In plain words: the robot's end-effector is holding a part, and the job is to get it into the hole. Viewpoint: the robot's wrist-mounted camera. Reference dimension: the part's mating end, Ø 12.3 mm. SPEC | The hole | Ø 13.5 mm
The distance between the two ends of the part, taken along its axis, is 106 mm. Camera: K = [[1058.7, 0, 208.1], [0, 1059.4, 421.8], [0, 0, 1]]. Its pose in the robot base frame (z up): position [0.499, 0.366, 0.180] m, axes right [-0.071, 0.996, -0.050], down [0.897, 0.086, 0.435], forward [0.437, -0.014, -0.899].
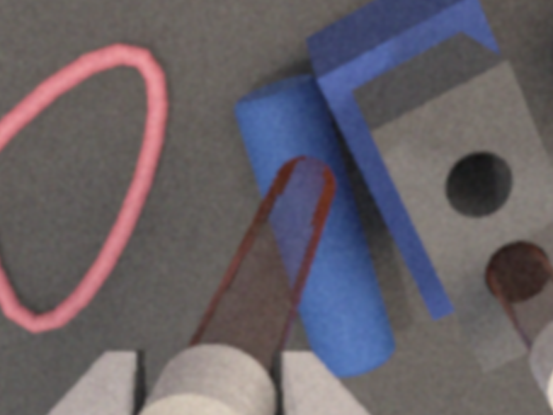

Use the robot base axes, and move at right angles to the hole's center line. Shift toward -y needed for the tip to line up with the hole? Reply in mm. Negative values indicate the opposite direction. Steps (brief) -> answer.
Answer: Move to the right ≈ 35.0 mm, along [-0.07, 1.00, 0.00]
Move toward the bottom of the picture ≈ 0.8 mm, along [1.00, 0.07, 0.00]
y: 35.0 × 1.0 + 0.8 × 0.07 = 35.1 mm
=> -35.1
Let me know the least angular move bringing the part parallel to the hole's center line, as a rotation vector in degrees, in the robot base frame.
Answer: [-8, -4, 0]
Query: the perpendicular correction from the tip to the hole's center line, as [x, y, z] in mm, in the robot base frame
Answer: [-1.7, 35.0, 0.0]
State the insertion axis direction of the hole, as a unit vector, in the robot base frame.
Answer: [0.00, 0.00, -1.00]
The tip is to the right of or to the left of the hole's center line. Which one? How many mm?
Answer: left, 35.0 mm
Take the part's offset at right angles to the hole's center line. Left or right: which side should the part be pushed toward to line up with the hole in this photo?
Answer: right
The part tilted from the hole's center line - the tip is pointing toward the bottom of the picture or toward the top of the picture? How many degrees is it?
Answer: up, 3 degrees
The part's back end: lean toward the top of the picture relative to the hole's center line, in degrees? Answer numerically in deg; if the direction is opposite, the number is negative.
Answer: -3
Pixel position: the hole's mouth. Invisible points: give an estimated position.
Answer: (478, 185)
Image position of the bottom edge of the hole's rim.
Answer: (475, 218)
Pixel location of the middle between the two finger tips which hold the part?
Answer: (208, 369)
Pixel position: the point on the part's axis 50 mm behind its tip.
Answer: (267, 275)
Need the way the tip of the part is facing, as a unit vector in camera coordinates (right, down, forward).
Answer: [0.19, -0.47, 0.86]
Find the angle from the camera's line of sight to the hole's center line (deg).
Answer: 17 degrees
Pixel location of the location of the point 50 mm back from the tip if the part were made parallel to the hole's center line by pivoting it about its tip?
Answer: (315, 261)
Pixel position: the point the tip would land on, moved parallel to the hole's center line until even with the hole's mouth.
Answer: (304, 179)
